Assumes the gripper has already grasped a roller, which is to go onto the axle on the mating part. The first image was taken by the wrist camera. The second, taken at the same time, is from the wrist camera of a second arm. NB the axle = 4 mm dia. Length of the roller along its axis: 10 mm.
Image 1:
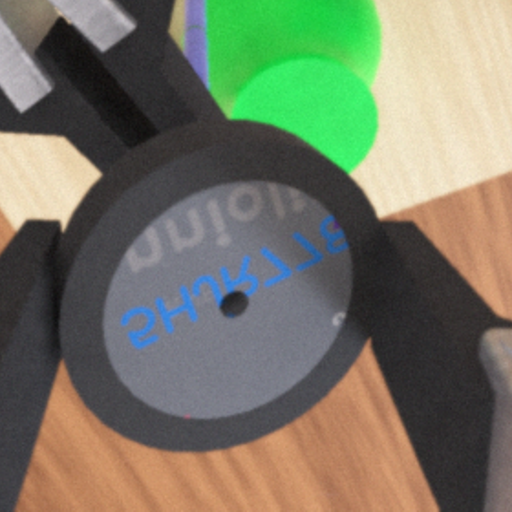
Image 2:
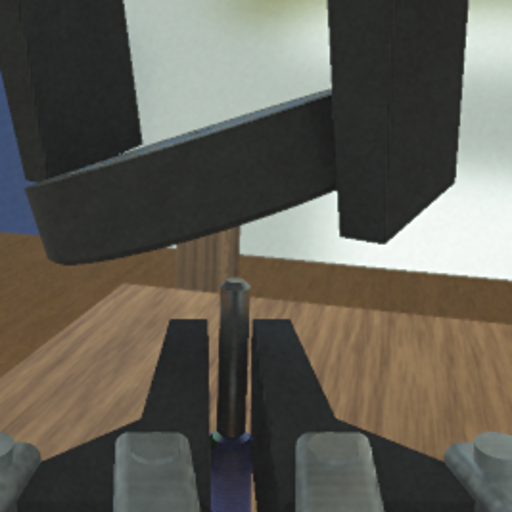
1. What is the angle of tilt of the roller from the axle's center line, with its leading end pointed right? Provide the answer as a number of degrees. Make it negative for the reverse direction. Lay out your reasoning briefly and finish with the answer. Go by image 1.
Leading end at [210, 268]
10 mm back along its center line: [234, 304]
If it were straight, that would be at [212, 315]
The difference has a component of 22.3 px right
At about 7.27 px/mm, that's 22.3 / 7.27 = 3.1 mm
Its back end leans asin(3.1 / 10) = 18° that way, so its leading end points left
So: -18

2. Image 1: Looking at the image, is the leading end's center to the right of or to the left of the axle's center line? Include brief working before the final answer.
Leading end at [210, 268], axle at [196, 228]
Gap along the axis ≈ 10.2 mm
Pushed straight on, it lands at [209, 228]
Its miss has a component of 13.6 px right
Scale that way ≈ 6.17 px/mm
Offset = 13.6 / 6.17 = 2.2 mm
So: right

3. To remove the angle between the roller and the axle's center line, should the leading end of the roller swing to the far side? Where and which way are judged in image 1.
no
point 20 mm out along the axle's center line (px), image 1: [196, 314]
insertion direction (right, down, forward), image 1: [0.00, -0.41, 0.91]
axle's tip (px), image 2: [235, 280]
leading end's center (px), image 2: [224, 202]
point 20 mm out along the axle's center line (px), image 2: [240, 130]
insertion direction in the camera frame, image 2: [-0.02, 0.99, 0.14]
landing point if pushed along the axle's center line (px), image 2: [222, 277]

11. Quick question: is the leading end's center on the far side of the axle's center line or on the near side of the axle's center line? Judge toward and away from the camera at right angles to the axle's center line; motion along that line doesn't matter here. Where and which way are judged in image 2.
far side

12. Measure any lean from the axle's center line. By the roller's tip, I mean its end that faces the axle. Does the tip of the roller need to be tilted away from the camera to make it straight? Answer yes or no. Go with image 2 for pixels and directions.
yes
